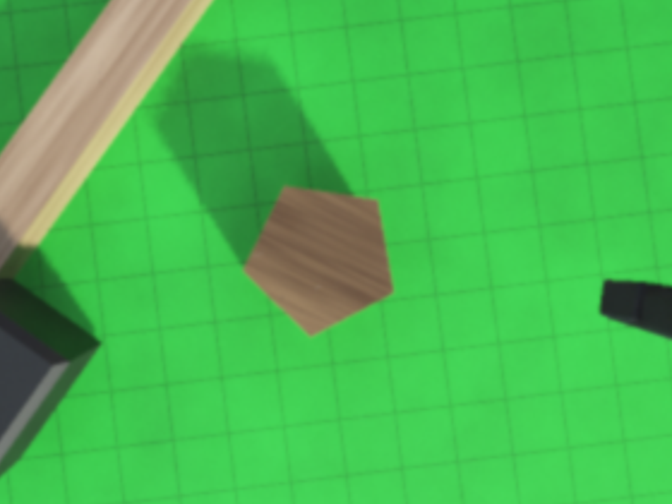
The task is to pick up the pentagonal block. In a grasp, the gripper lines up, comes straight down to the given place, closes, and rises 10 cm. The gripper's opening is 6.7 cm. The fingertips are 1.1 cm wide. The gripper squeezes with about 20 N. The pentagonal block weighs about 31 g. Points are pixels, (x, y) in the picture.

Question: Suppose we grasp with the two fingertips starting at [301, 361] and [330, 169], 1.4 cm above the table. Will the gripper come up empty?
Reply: No.
